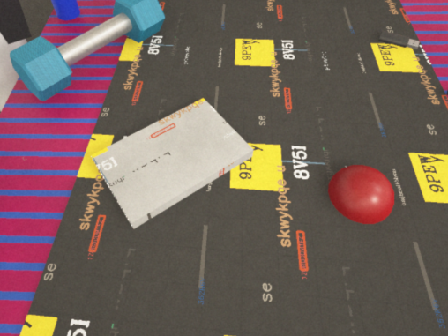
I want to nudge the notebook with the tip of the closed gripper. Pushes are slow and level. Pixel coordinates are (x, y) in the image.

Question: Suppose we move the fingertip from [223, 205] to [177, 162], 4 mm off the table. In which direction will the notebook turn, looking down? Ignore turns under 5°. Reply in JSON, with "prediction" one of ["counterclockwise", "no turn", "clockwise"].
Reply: {"prediction": "no turn"}
